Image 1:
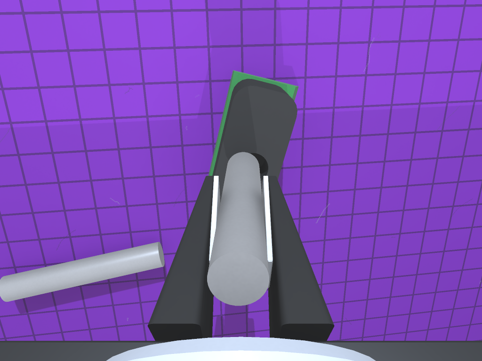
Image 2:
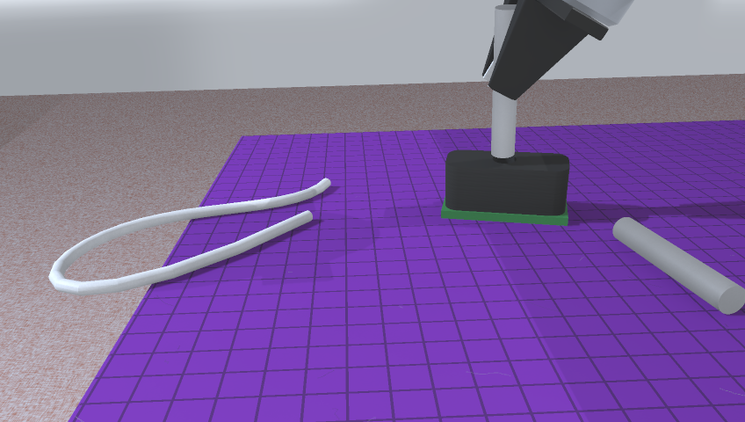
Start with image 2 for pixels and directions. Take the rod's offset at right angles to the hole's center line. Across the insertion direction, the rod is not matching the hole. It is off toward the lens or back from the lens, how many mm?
Toward the lens, 4 mm.
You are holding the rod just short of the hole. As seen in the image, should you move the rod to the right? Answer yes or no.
Yes
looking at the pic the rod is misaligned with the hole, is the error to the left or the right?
to the left
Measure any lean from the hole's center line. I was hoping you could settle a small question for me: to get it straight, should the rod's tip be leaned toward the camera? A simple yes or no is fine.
Yes
